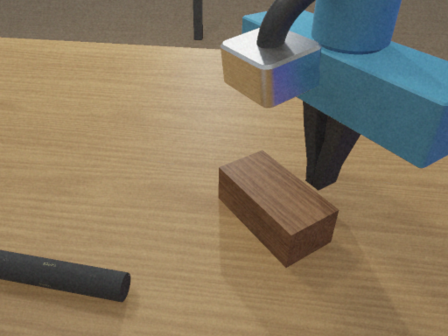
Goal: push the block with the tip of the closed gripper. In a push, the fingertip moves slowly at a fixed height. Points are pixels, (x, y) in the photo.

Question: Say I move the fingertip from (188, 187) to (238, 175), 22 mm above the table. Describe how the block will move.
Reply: It slides, and turns clockwise by about 20° (seen from above).
